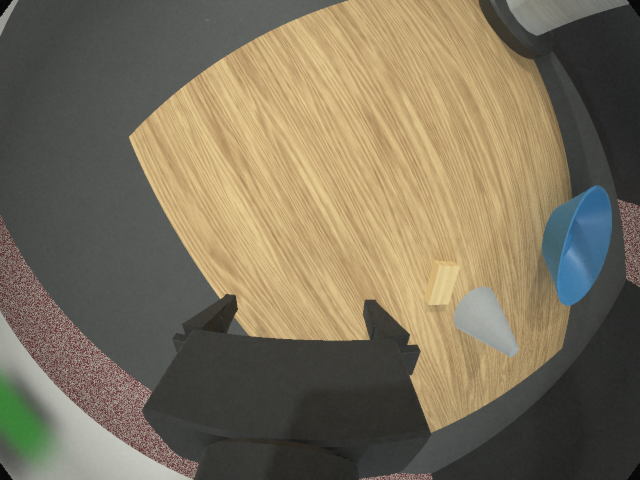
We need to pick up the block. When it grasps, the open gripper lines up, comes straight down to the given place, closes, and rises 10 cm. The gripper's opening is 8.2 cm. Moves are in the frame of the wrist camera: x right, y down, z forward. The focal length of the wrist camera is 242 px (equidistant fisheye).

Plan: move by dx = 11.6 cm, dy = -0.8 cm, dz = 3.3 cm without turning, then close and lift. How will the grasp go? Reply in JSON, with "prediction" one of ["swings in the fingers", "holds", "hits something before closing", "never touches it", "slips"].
{"prediction": "holds"}

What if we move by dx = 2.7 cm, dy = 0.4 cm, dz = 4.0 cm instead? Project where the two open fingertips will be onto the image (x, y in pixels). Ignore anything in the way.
(285, 296) and (386, 297)
